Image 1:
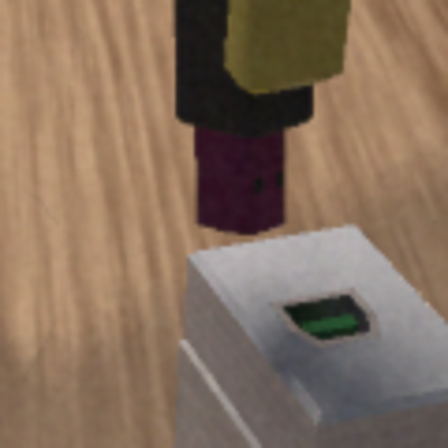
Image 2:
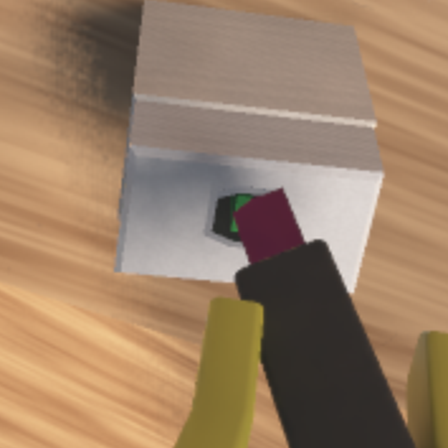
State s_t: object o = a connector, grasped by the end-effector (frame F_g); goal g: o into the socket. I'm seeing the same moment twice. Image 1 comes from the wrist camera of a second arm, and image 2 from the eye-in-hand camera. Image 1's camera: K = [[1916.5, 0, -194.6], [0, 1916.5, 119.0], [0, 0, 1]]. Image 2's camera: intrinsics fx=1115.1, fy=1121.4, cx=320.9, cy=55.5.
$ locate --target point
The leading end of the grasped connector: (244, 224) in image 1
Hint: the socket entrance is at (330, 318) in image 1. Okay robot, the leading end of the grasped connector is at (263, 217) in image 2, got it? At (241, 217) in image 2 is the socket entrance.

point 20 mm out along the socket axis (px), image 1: (342, 169)
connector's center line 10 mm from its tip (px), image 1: (244, 139)
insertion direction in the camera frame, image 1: [0.06, 0.89, 0.46]
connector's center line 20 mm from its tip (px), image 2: (305, 328)
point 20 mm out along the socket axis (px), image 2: (245, 310)
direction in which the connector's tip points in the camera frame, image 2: [-0.29, -0.53, 0.80]
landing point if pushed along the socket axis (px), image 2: (259, 155)
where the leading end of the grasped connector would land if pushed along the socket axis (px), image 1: (238, 330)
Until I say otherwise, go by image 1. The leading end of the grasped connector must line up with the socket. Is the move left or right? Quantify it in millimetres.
10.3 mm right
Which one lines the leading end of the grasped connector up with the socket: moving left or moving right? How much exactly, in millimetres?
10.3 mm right
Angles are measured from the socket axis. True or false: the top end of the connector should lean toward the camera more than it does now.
True
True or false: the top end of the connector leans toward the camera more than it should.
False
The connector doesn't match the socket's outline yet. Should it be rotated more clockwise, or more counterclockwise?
It should be rotated more clockwise.
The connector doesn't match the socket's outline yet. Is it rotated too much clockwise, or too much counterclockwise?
It's rotated too much counterclockwise.
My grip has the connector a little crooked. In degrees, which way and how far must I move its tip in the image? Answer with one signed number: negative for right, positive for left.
3°
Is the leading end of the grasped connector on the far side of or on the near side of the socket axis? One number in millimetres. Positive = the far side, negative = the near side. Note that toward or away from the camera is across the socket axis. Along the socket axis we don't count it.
-4.2
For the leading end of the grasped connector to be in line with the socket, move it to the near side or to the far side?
far side
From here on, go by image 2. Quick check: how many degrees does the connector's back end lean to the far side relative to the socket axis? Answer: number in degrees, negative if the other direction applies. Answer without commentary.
5
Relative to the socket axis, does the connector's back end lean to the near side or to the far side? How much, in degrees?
5 degrees to the far side
